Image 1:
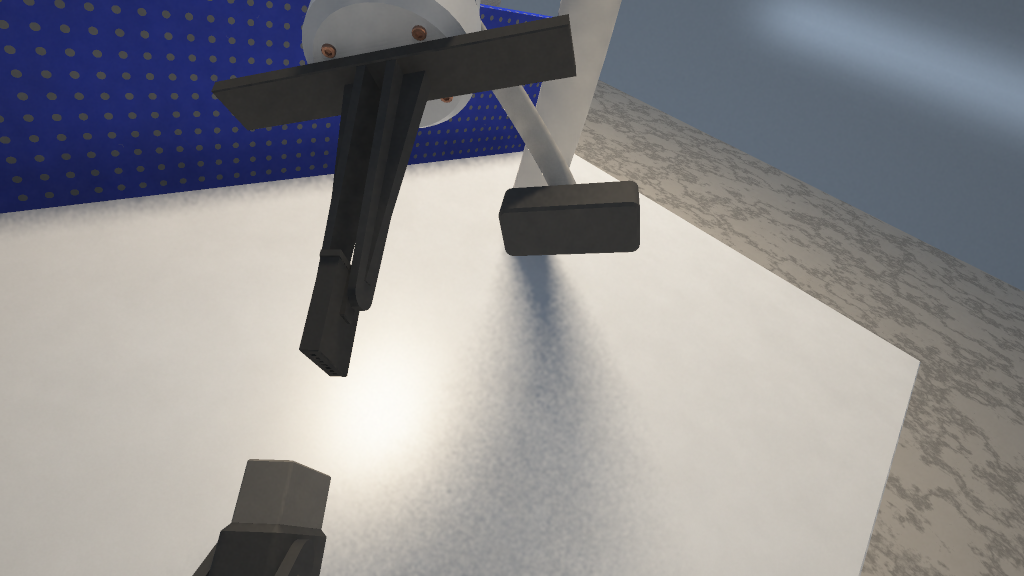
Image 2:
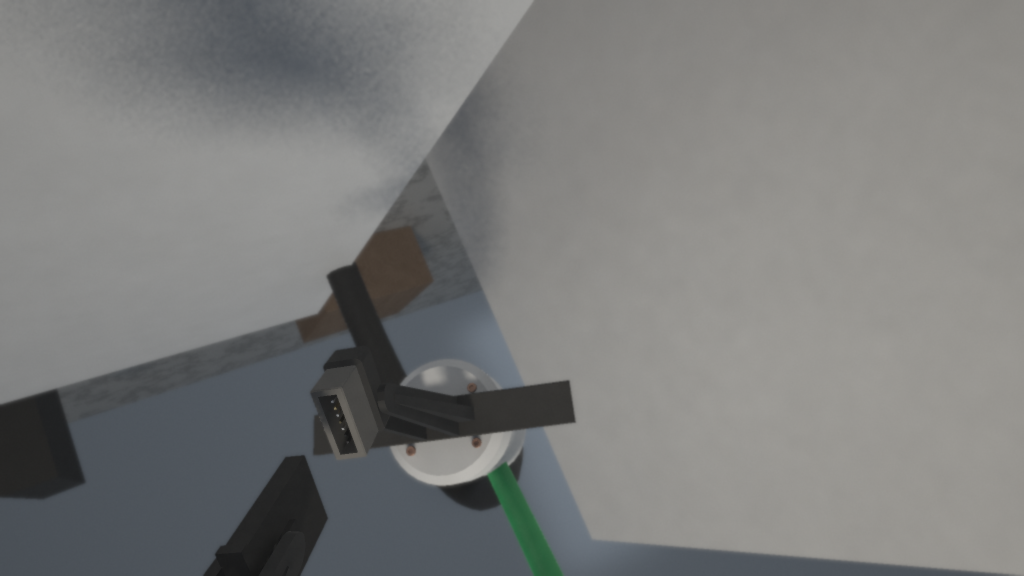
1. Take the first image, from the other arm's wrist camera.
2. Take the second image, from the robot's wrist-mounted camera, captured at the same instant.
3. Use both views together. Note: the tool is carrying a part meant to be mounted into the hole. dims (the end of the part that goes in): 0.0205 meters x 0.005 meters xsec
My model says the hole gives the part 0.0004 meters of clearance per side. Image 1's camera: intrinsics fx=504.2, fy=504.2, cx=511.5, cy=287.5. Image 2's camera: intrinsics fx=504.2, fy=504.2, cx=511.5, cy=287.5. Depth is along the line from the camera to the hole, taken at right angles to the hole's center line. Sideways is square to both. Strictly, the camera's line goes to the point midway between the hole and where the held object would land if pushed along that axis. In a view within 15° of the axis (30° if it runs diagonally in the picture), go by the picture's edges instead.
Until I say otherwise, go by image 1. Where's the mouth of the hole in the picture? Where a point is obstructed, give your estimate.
(293, 468)
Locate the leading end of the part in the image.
(324, 364)
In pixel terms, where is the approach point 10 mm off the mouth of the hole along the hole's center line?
(302, 425)
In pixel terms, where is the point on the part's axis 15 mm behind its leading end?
(335, 312)
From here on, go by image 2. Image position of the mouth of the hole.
(338, 425)
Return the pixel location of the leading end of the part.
(307, 487)
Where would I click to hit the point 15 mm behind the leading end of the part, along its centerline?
(279, 536)
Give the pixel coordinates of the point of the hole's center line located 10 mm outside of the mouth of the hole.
(325, 447)
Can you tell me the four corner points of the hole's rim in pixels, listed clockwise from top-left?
(317, 397), (336, 394), (358, 452), (340, 454)
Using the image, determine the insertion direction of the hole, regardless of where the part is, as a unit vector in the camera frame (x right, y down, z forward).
[0.05, -0.37, 0.93]
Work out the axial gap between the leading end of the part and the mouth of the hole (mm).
25.8
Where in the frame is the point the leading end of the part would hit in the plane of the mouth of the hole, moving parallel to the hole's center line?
(344, 423)
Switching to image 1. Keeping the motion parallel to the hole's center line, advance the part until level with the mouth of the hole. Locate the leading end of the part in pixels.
(302, 468)
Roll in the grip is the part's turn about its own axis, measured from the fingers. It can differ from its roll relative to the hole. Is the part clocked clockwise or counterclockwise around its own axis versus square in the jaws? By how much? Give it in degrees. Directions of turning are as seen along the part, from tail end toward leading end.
10° counterclockwise
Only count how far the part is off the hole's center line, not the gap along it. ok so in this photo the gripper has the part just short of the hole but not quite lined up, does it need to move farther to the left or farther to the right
farther to the left
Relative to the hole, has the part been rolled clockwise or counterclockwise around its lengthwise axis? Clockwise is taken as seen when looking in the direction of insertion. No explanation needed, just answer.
Clockwise
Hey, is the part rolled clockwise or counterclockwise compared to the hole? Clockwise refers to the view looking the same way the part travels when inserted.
Clockwise
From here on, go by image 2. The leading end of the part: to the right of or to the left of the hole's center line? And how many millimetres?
1.3 mm right
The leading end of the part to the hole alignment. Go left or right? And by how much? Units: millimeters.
1.3 mm left
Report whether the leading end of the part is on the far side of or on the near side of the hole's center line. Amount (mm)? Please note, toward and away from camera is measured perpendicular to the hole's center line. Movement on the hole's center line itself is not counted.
1.5 mm to the near side
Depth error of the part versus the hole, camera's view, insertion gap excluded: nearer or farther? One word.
nearer
